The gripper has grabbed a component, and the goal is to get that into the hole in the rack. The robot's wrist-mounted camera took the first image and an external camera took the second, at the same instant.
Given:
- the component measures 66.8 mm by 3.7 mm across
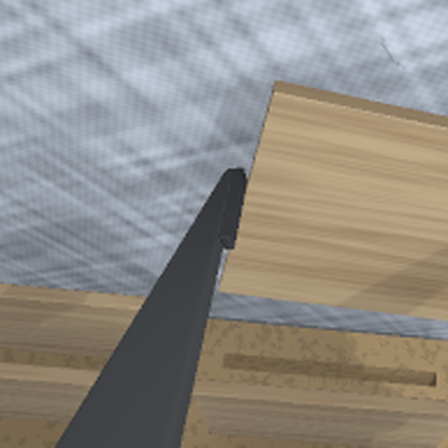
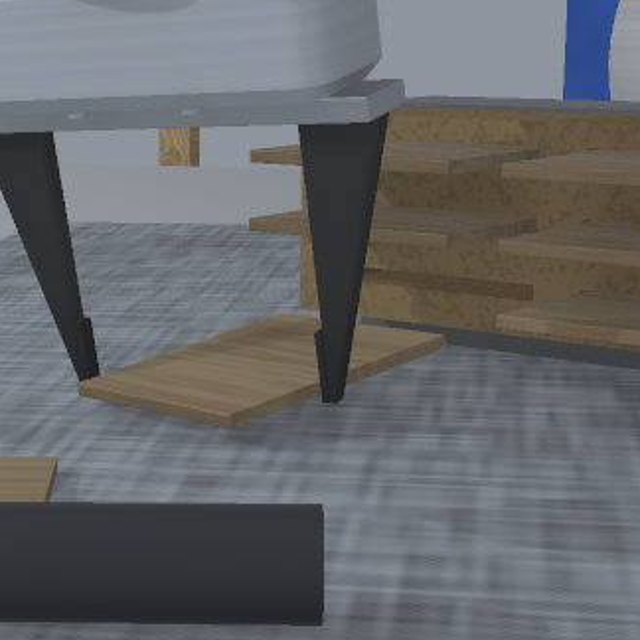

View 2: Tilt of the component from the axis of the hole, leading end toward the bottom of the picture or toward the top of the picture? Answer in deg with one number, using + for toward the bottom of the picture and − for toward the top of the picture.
-5

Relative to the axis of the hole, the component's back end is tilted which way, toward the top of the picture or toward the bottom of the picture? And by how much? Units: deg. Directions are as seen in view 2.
down, 5°

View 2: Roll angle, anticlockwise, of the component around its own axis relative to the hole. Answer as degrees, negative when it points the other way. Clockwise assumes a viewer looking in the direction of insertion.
3

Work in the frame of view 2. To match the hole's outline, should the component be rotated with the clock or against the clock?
with

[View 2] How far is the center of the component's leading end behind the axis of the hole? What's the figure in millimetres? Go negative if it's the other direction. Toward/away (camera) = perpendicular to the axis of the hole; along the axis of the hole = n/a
2.7

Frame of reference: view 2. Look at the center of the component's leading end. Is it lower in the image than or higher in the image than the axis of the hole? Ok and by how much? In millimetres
lower, 8.6 mm

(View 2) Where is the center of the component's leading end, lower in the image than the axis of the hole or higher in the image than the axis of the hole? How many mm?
lower, 8.6 mm

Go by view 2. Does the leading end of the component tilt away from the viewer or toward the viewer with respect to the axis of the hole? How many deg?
toward, 13°

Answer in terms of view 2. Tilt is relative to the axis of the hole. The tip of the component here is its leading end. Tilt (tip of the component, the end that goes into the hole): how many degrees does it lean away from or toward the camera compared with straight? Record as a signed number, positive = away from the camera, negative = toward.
-13°
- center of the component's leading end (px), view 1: [340, 301]
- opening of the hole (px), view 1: [331, 370]
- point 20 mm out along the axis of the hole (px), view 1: [334, 351]
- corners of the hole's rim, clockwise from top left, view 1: [224, 353], [436, 372], [436, 386], [221, 368]
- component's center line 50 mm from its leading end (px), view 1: [398, 198]
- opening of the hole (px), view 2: [432, 282]
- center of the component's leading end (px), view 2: [360, 329]
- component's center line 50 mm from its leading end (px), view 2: [226, 377]
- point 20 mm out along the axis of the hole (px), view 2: [394, 290]
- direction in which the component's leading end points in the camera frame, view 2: [0.80, -0.30, 0.53]
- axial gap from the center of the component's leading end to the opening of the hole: 36.7 mm
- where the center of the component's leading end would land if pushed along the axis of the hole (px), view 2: [431, 311]
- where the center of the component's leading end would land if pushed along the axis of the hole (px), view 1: [334, 342]
